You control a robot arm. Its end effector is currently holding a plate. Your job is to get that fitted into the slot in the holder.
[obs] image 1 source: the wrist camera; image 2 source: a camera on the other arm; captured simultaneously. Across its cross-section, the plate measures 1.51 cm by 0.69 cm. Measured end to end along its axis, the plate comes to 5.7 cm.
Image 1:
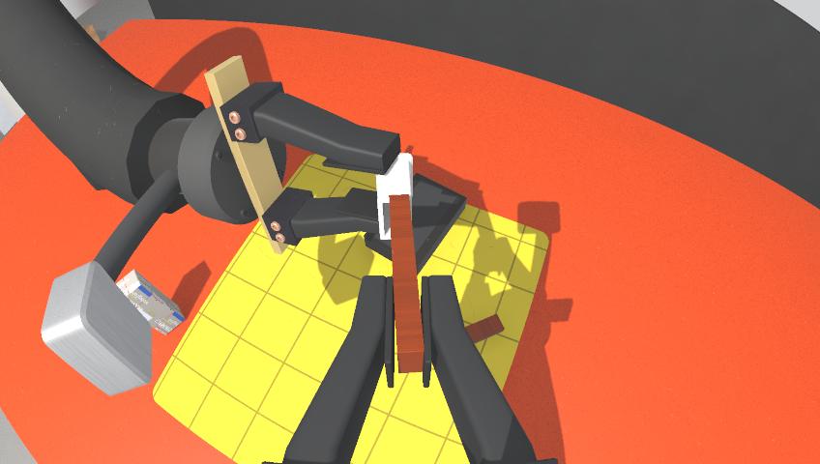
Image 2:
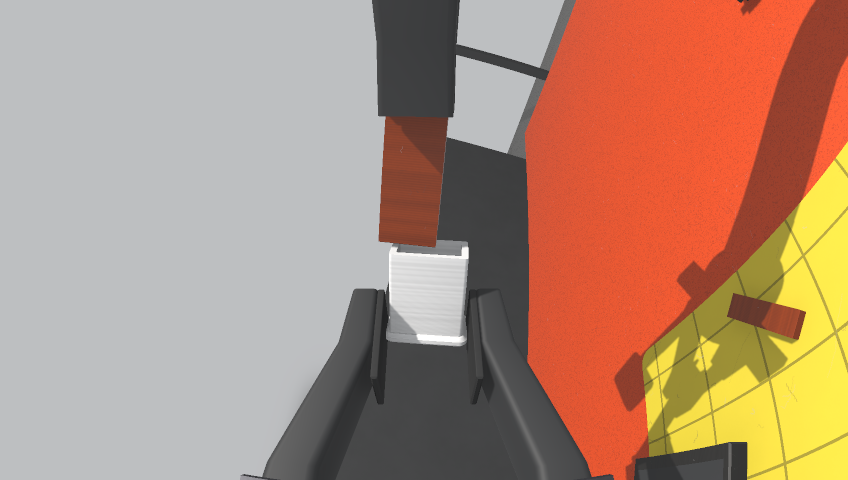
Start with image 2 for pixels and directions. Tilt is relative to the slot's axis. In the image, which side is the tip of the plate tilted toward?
Left
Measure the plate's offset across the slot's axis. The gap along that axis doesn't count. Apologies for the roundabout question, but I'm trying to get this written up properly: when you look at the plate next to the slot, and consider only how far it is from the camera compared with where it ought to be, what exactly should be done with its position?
Move it closer to the camera
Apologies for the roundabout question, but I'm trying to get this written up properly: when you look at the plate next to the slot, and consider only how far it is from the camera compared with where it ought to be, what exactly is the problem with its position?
It's too far from the camera
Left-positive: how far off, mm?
5.9 mm
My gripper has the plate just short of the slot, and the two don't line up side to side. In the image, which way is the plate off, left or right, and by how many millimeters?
Left, 5.9 mm
